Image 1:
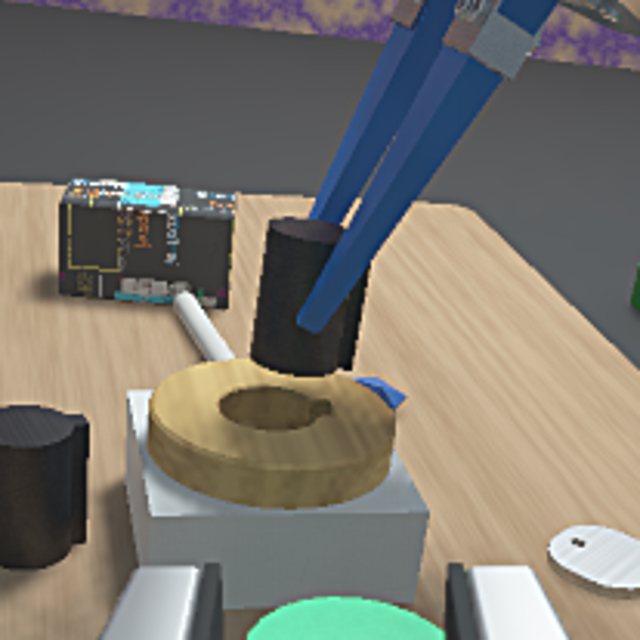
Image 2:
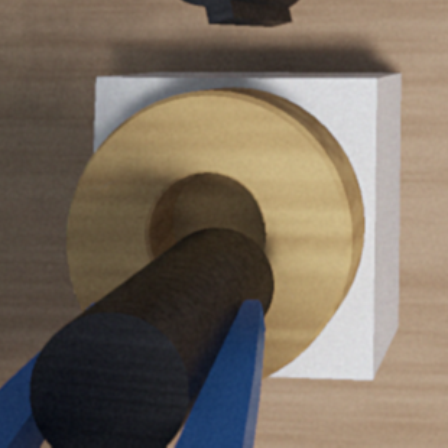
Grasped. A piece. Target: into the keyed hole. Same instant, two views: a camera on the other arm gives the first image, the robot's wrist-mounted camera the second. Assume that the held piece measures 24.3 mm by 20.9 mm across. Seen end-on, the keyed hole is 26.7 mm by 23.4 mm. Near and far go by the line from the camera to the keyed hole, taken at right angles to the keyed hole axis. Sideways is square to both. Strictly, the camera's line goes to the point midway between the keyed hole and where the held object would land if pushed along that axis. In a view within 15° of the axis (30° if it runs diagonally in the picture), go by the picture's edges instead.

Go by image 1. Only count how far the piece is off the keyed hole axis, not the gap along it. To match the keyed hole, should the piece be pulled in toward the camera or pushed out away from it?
Pulled in
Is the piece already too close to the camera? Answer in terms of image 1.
No
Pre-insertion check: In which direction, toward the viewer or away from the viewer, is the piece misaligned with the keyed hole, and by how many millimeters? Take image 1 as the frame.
Away from the viewer, 8.3 mm
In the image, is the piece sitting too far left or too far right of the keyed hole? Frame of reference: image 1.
Right
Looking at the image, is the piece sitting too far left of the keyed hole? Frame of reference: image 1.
No
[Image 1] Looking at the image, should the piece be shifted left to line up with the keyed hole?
Yes
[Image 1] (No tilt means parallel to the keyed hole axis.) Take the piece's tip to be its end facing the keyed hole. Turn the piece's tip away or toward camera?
away
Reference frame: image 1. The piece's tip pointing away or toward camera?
toward
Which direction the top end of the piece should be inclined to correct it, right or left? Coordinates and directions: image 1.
It should be inclined to the left.
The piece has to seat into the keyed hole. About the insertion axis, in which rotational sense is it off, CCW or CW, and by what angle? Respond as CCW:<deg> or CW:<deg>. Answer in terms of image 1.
CW:5.6
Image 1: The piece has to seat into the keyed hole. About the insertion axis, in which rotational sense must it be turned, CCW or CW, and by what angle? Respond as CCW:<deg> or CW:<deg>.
CCW:5.6
